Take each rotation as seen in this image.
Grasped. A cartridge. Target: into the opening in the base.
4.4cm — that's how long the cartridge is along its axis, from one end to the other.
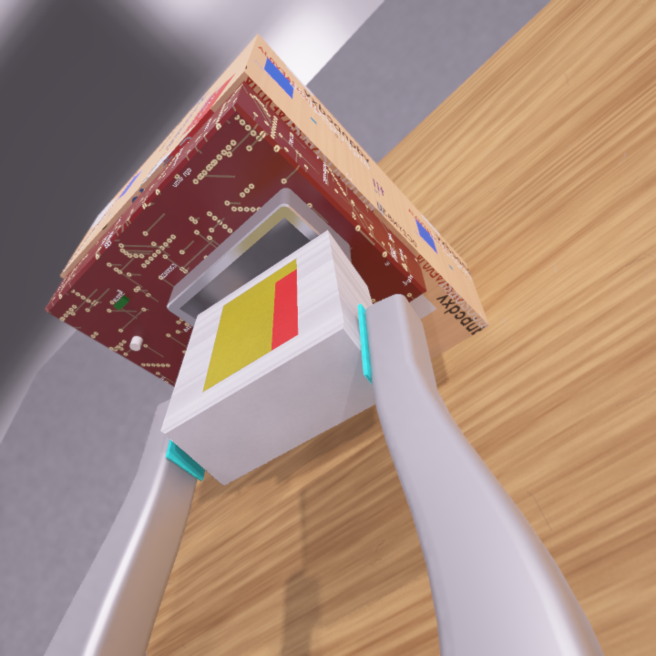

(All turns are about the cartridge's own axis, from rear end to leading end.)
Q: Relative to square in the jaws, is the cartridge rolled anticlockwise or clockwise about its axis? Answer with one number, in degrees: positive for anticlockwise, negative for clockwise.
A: +2
